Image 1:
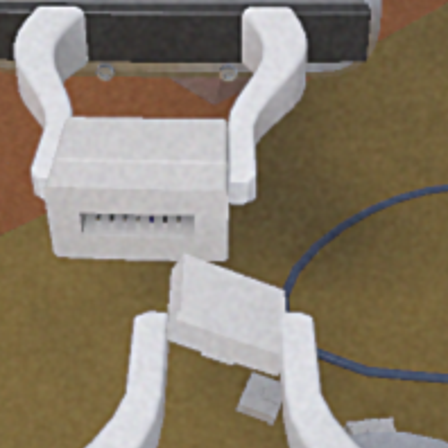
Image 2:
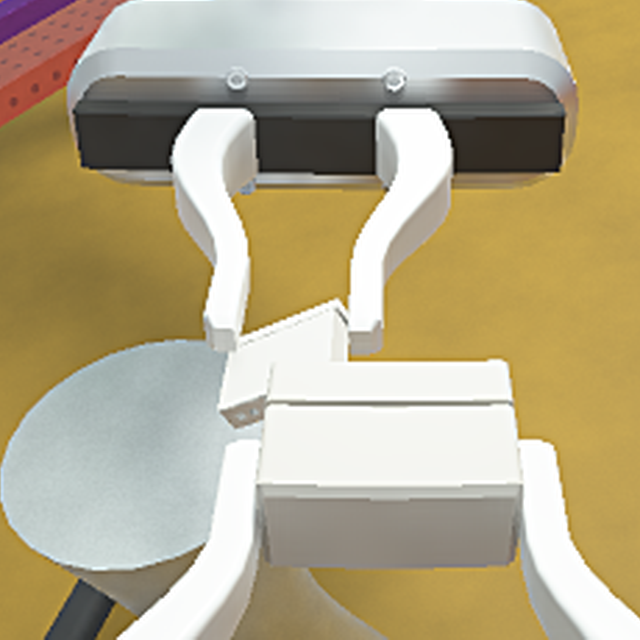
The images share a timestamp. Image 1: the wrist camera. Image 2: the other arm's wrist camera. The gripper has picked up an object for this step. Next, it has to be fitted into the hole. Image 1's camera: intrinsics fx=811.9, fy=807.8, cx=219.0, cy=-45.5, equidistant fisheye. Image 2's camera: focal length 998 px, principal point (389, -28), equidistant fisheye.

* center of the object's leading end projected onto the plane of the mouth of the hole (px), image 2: (276, 435)
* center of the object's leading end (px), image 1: (228, 279)
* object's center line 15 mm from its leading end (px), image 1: (228, 341)
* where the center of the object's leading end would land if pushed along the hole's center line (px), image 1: (228, 253)
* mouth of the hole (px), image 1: (137, 225)
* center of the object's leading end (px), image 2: (280, 402)
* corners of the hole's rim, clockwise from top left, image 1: (79, 212), (194, 215), (195, 238), (82, 235)
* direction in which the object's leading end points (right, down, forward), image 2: [0.00, 0.35, -0.93]
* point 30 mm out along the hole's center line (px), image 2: (389, 280)
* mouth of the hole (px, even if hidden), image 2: (389, 406)
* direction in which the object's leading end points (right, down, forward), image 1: [0.01, -0.38, 0.92]
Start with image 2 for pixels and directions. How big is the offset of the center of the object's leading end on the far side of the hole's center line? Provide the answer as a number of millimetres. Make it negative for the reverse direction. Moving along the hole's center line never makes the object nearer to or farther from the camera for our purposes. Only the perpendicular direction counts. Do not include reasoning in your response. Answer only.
8.1
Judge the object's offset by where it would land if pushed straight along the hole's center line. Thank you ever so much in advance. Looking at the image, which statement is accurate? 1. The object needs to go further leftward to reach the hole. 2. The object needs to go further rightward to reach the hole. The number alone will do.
2
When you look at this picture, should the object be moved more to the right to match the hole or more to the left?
right
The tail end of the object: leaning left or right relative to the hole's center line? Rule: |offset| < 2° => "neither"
neither
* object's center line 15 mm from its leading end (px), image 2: (288, 339)
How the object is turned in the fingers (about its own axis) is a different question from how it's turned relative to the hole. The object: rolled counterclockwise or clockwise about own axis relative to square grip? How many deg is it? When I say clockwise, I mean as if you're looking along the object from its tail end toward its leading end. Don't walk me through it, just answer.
clockwise, 29°
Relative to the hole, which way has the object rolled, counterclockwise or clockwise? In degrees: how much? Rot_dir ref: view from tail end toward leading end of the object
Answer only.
clockwise, 29°
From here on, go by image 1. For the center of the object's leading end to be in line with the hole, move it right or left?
left
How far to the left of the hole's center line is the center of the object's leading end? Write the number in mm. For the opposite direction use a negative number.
-17.3
